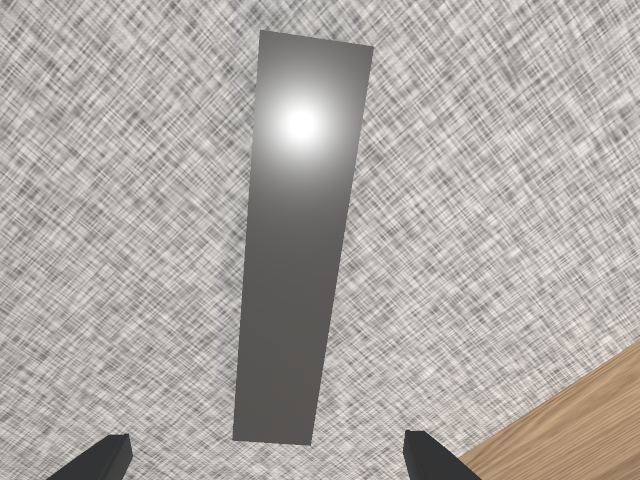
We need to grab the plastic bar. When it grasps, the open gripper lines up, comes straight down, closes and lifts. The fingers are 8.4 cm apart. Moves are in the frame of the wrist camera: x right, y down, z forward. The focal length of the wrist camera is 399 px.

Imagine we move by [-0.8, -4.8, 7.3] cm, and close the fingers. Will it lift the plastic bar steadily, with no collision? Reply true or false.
true

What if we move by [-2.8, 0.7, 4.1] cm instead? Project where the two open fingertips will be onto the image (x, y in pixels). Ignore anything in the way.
[109, 409] and [315, 407]

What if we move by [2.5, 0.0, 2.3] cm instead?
[231, 412] and [458, 409]

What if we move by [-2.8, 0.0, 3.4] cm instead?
[100, 399] and [314, 397]

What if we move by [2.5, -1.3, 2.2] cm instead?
[228, 378] and [458, 376]

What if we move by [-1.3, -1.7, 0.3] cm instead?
[93, 384] and [361, 382]
